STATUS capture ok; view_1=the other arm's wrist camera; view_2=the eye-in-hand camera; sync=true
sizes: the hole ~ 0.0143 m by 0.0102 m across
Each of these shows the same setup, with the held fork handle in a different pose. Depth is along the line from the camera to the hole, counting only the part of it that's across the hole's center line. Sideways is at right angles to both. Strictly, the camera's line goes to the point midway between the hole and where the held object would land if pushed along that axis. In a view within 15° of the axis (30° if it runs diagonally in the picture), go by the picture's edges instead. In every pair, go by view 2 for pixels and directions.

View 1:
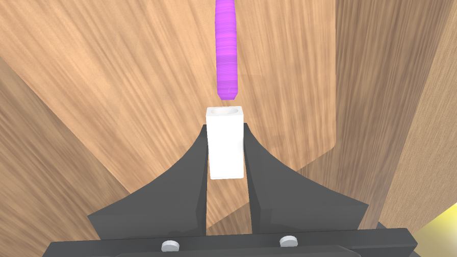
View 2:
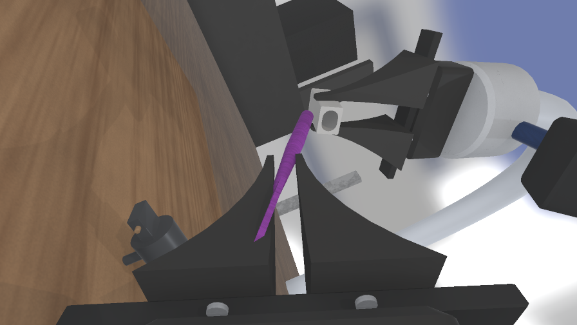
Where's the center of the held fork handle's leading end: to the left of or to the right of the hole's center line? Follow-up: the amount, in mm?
Left, 12.3 mm
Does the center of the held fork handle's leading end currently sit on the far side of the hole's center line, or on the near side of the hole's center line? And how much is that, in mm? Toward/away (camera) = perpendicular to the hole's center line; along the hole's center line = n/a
Near side, 10.0 mm
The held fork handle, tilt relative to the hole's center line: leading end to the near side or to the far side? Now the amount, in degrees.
Far side, 9 deg
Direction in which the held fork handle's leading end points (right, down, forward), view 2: [0.20, -0.48, 0.85]
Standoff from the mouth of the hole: 1.2 mm

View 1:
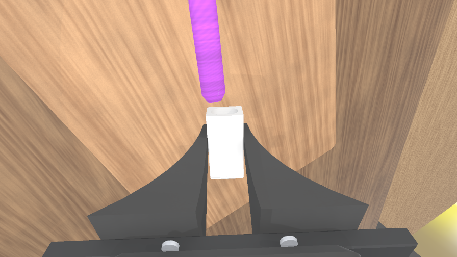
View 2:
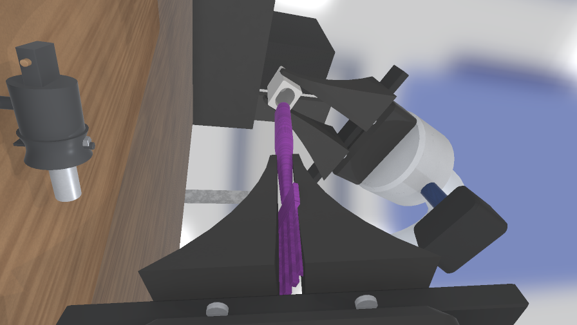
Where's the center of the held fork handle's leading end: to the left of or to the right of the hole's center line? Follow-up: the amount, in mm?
Left, 2.8 mm
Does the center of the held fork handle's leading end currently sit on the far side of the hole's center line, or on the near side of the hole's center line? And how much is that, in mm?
Far side, 4.1 mm
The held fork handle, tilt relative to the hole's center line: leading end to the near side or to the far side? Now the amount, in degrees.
Near side, 3 deg
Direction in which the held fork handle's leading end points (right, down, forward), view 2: [-0.03, -0.57, 0.82]
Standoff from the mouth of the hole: 5.8 mm

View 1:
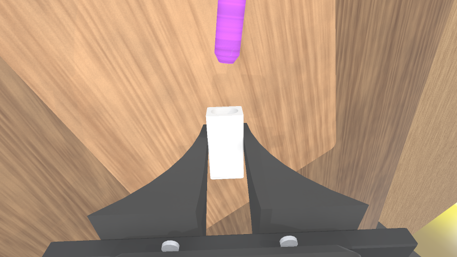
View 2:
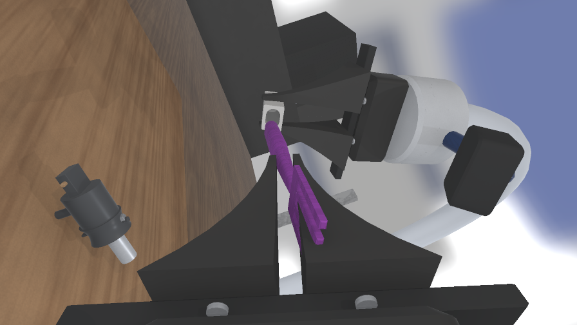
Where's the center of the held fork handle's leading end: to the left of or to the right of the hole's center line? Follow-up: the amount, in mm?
Left, 1.7 mm
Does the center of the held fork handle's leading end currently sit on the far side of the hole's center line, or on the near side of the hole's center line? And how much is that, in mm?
Near side, 2.0 mm
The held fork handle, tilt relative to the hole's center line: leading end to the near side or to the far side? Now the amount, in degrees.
Far side, 7 deg
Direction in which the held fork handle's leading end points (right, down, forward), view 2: [-0.15, -0.37, 0.92]
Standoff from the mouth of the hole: 24.4 mm
